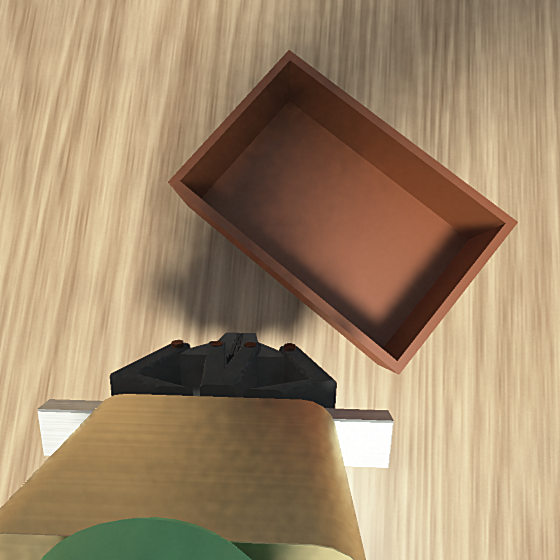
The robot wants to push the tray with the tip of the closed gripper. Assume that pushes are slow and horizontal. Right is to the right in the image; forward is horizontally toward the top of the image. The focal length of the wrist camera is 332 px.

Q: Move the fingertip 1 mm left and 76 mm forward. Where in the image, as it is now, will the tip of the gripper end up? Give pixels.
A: [241, 192]

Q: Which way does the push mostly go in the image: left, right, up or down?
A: up

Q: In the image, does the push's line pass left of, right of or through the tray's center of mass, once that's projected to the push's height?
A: Left of it

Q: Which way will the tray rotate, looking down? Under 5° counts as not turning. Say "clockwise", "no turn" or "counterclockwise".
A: clockwise

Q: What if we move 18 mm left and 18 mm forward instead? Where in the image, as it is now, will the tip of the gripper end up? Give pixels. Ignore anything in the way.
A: [202, 314]

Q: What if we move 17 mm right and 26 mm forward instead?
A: [277, 296]

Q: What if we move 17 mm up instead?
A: [235, 359]

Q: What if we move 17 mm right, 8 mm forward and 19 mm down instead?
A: [278, 335]

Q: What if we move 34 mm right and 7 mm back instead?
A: [317, 371]
